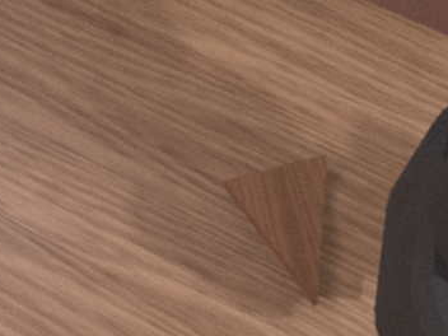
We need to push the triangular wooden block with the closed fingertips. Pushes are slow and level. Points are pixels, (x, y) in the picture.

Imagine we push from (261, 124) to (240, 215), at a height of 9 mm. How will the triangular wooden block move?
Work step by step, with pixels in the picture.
In the picture, it goes mostly down.
The center of mass is at (288, 214).
The push's line passes left of the center of mass.
Pushing down, left of the center of mass, turns it counterclockwise.
Answer: It slides, and turns counterclockwise by about 40° (seen from above).
